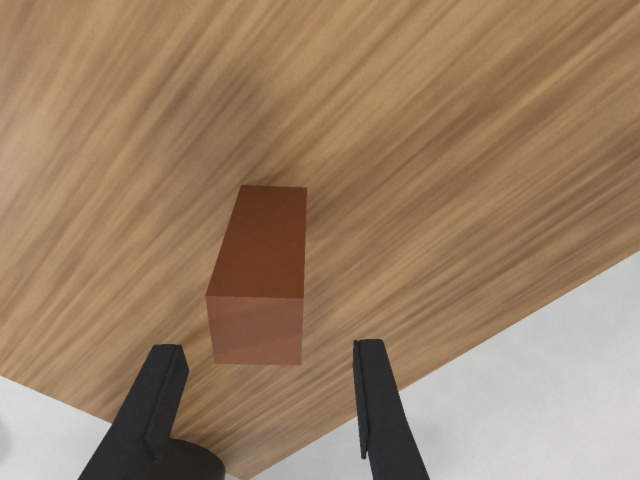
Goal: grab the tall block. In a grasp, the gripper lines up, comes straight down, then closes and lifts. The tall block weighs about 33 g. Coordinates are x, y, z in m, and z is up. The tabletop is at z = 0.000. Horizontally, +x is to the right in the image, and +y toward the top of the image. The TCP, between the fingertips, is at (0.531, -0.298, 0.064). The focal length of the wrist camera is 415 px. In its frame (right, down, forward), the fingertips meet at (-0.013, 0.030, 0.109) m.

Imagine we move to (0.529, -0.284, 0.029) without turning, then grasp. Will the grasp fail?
No.
